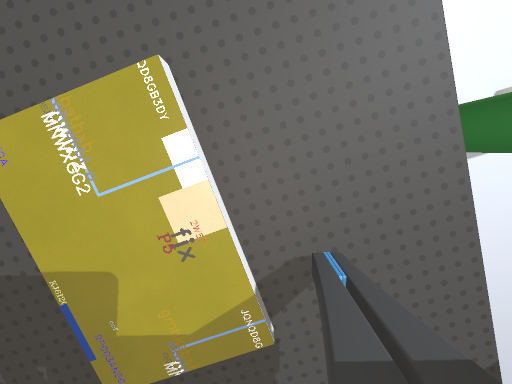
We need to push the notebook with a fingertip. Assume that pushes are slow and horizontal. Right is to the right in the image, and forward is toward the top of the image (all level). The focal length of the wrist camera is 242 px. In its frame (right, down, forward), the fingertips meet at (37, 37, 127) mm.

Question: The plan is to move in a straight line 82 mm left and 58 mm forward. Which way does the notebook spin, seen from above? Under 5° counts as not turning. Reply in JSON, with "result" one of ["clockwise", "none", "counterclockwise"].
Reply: {"result": "counterclockwise"}
